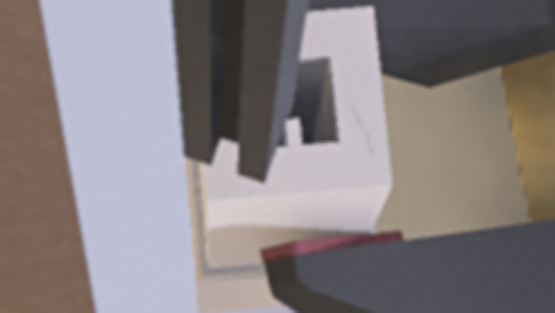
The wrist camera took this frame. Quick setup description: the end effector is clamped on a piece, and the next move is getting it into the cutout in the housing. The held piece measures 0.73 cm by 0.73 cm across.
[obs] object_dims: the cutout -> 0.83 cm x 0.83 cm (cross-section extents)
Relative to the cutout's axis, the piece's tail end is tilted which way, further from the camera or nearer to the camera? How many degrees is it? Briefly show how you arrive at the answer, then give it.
If it were straight, the piece would be seen about 16° from end-on
It's seen about 16° from end-on
Its tail end leans 16 - 16 = 0°
Answer: 0 degrees
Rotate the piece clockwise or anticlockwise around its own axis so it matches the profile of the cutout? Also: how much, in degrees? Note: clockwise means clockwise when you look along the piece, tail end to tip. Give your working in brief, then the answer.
Across its tip, its midline runs from (197, 117) to (278, 144)
Matched to the cutout, that would run from (195, 134) to (280, 127)
So it's rolled about 24° clockwise
Answer: 24 degrees anticlockwise
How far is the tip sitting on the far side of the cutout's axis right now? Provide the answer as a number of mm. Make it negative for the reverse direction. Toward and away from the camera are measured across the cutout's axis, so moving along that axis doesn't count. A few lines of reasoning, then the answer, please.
Tip at (237, 131), cutout at (290, 102)
Gap along the axis ≈ 11.9 mm
Pushed straight in, it lands at (236, 165)
Its miss has a component of 68.5 px nearer to the camera
Scale that way ≈ 10.46 px/mm
Offset = 68.5 / 10.46 = 6.5 mm
Answer: -6.5
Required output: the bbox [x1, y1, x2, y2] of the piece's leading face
[184, 81, 291, 181]
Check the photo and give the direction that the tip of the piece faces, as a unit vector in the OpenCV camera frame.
[-0.02, 0.16, 0.99]
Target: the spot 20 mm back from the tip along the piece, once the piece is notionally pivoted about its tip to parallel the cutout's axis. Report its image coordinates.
(241, 57)
